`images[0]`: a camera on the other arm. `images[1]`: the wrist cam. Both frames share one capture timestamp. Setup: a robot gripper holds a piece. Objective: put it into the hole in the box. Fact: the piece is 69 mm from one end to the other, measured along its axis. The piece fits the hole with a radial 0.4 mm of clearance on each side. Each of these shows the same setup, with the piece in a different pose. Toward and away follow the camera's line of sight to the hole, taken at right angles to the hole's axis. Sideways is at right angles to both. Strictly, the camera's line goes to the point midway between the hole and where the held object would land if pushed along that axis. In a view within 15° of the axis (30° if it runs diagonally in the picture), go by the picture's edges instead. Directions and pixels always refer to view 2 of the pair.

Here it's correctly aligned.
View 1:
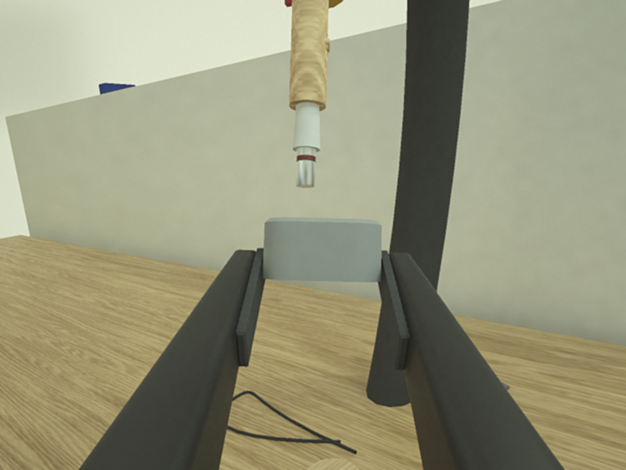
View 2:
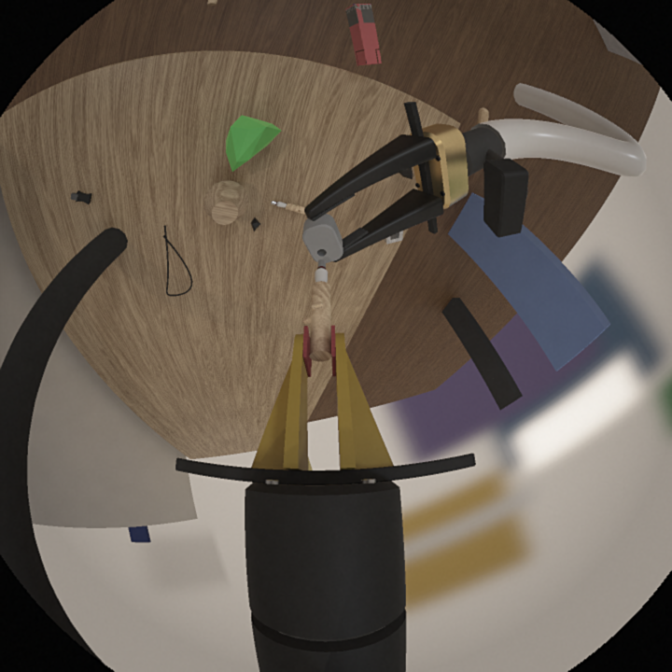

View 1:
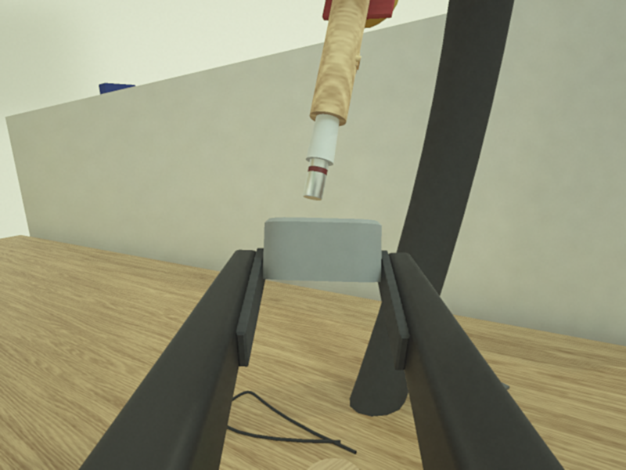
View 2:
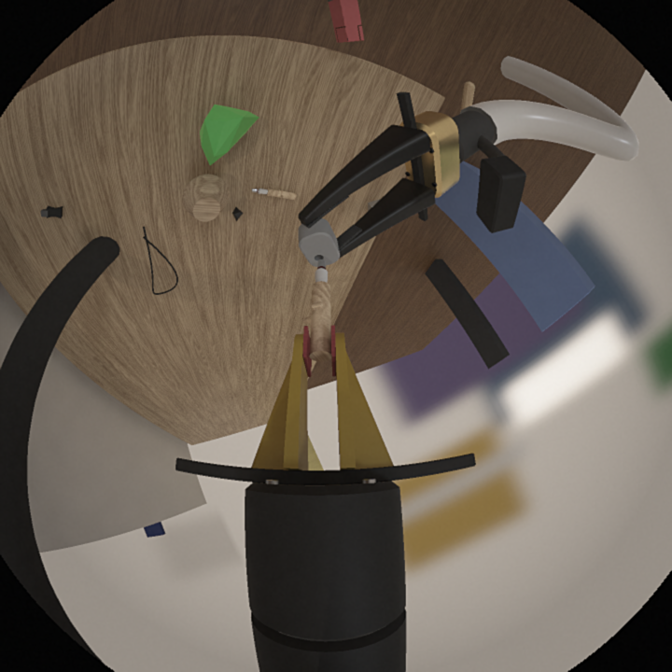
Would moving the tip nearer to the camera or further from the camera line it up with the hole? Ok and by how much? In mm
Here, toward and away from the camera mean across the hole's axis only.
further, 3 mm
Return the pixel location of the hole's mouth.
(318, 258)

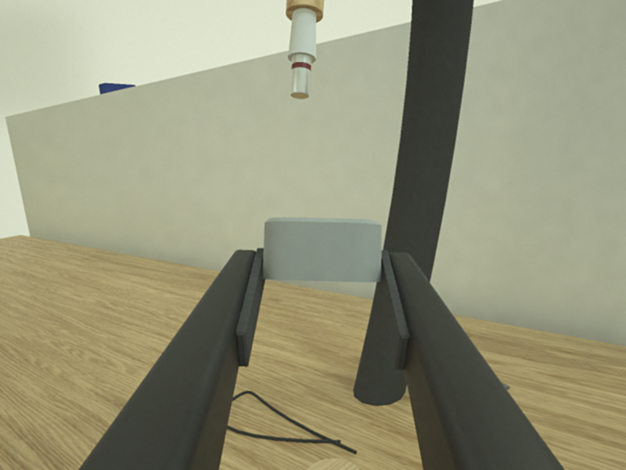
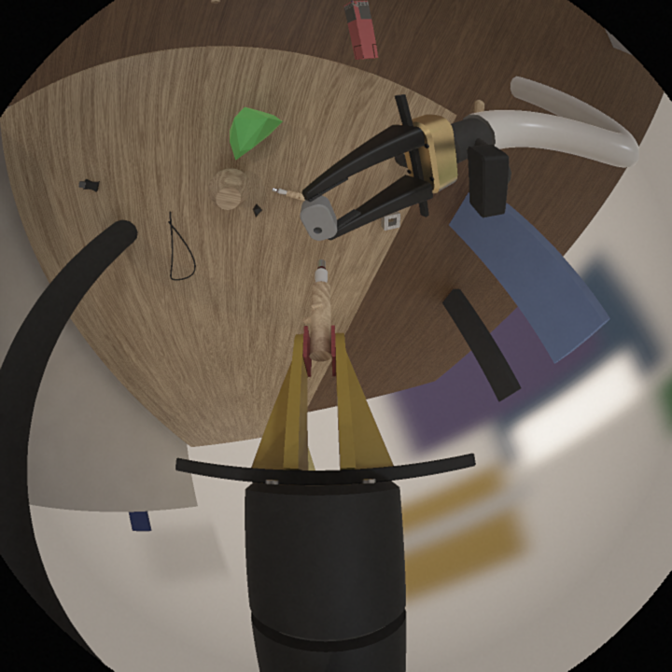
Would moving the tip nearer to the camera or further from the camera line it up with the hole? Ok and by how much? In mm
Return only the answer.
nearer, 1 mm
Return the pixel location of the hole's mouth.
(317, 230)

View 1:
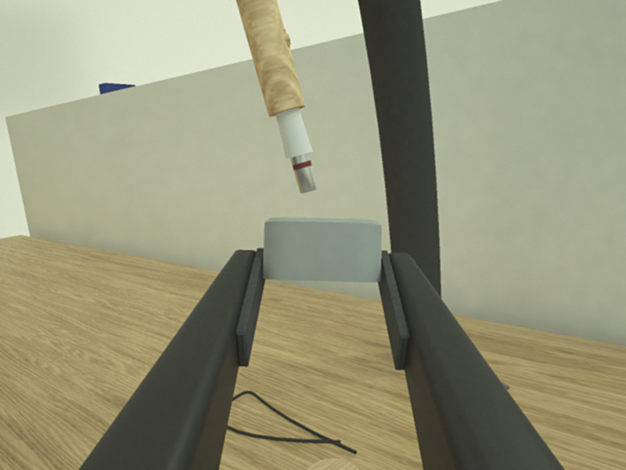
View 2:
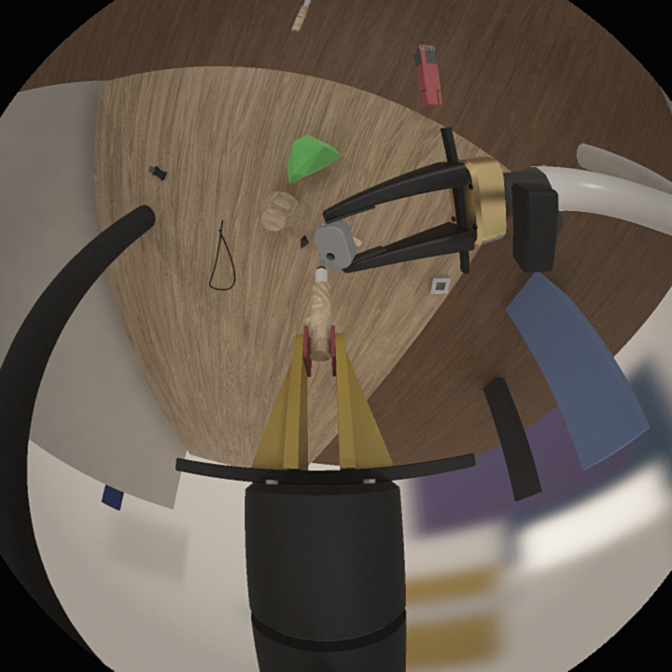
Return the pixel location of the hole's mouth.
(330, 257)

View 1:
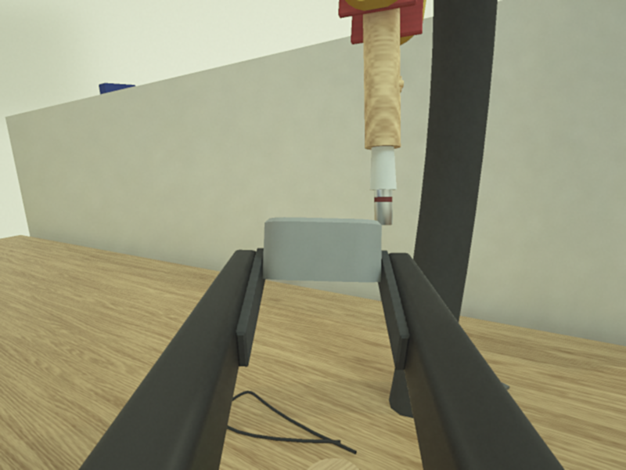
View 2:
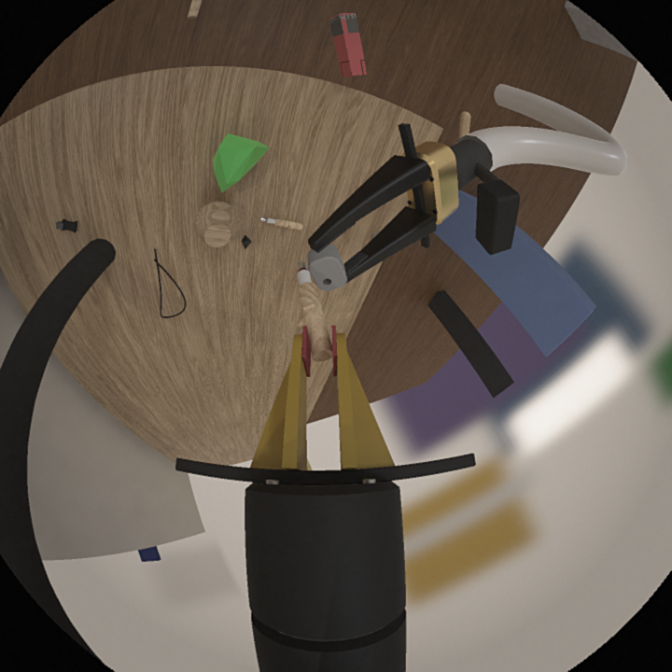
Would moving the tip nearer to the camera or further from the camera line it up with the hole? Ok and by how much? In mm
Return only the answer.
further, 19 mm
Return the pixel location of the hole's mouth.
(327, 282)
